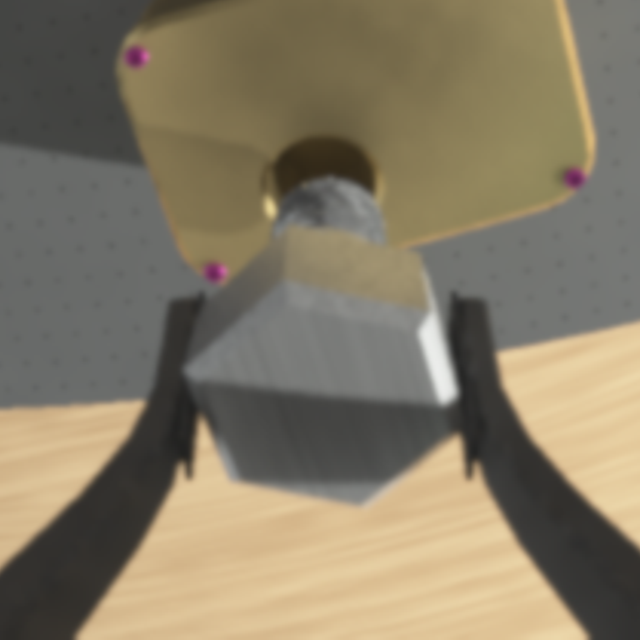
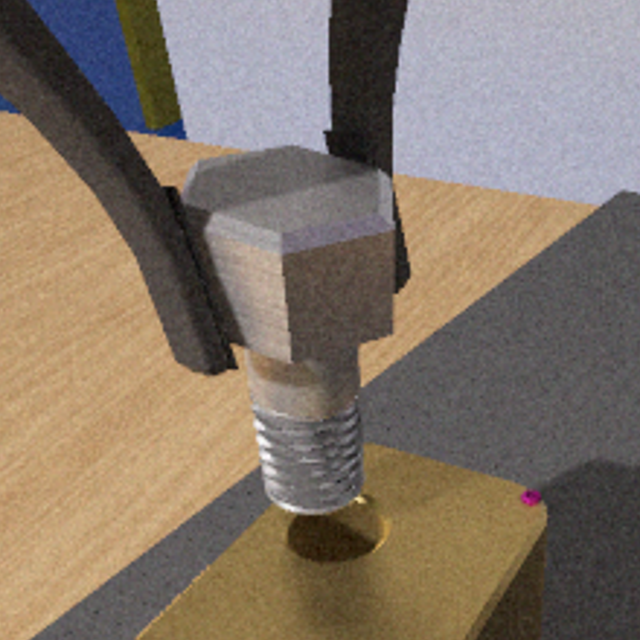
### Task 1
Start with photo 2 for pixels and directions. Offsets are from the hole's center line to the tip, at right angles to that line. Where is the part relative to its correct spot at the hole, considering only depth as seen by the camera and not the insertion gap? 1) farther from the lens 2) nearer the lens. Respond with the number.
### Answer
1

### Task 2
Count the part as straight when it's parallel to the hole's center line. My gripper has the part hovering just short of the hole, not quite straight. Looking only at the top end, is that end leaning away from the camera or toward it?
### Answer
Toward the camera.

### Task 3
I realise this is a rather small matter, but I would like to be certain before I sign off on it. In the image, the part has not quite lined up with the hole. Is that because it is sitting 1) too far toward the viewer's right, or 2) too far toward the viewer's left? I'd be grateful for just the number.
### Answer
2

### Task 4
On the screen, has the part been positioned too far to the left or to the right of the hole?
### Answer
It has been positioned too far to the left.

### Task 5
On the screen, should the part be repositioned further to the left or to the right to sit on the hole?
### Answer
It should be repositioned further to the right.

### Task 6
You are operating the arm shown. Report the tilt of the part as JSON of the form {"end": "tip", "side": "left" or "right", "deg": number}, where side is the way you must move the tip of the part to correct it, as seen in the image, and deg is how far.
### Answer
{"end": "tip", "side": "right", "deg": 3}
